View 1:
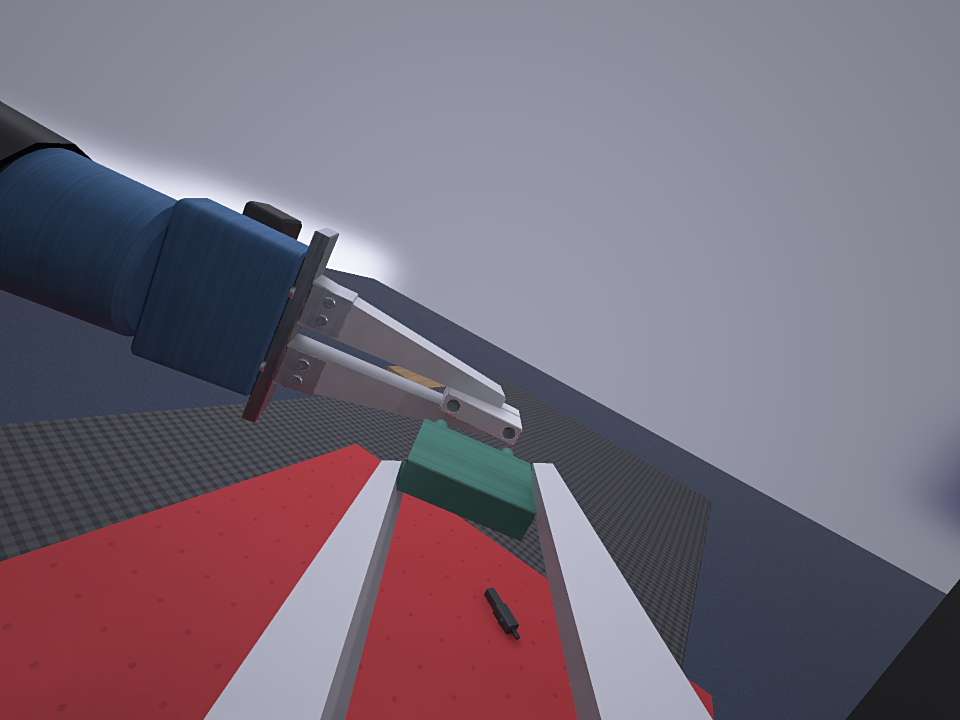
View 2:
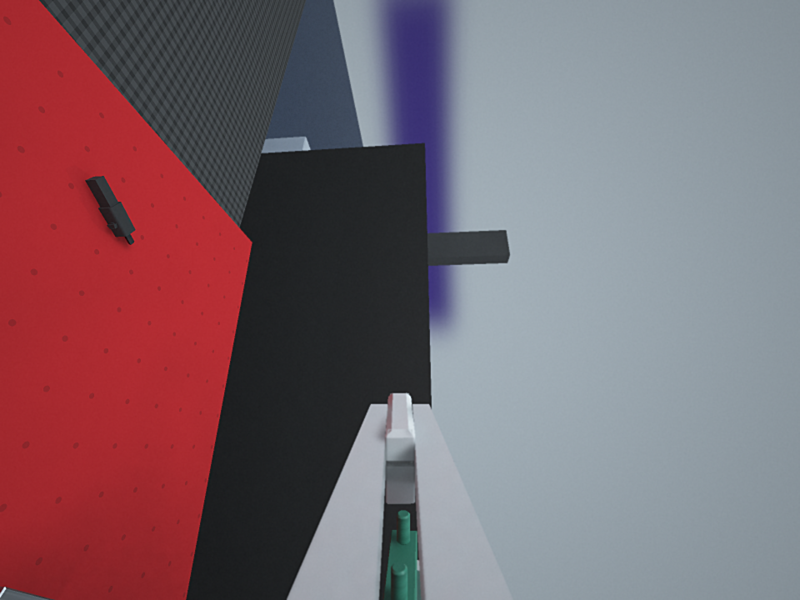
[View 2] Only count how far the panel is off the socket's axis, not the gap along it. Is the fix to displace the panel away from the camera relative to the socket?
Yes
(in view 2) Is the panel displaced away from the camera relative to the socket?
No
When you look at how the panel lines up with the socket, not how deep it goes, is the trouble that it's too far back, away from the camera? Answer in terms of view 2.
No
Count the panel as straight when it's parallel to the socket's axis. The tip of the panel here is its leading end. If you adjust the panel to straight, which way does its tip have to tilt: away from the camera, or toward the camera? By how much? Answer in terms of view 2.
Toward the camera, 2.3 degrees
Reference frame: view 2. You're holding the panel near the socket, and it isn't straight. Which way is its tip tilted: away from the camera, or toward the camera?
away
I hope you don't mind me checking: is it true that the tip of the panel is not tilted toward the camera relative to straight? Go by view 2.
Yes
